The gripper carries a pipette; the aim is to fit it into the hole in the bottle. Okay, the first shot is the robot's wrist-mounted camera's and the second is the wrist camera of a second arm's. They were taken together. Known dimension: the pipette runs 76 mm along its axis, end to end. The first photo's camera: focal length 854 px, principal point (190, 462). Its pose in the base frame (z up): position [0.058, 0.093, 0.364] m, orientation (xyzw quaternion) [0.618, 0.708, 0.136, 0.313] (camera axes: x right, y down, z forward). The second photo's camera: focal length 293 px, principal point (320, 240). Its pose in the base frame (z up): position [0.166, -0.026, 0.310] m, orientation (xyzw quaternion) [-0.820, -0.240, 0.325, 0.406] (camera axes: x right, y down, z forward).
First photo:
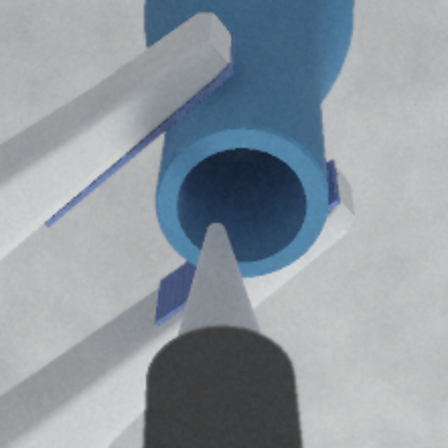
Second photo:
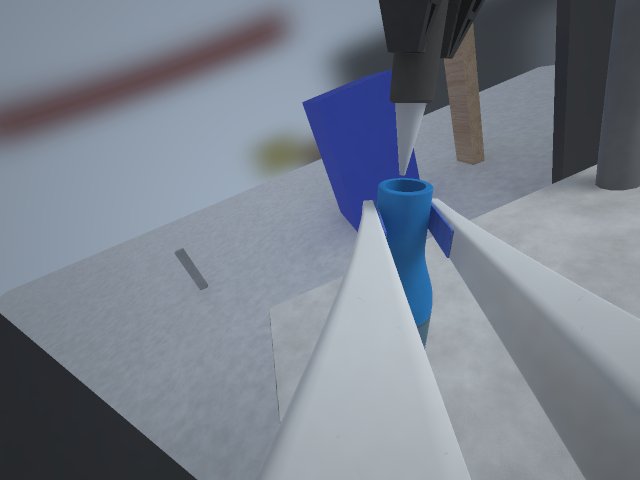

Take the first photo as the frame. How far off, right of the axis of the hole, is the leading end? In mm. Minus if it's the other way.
-3.0

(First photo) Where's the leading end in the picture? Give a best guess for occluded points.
(216, 230)

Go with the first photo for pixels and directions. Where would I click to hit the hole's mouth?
(241, 208)

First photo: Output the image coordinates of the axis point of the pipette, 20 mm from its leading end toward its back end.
(219, 338)

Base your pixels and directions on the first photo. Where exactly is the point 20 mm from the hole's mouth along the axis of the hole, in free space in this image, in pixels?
(237, 308)

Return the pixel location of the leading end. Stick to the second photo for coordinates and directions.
(402, 174)

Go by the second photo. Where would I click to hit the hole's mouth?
(405, 185)

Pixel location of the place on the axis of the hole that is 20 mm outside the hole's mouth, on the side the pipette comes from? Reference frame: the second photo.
(409, 134)

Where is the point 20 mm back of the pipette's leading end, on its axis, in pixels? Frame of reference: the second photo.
(408, 120)

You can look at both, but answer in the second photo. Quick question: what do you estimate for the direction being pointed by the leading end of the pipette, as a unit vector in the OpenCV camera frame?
[0.00, 0.90, 0.44]

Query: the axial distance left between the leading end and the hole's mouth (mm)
5.2

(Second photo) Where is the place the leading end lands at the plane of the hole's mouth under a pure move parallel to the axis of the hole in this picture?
(401, 187)

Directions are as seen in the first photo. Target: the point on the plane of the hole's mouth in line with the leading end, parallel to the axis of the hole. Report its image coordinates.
(217, 207)
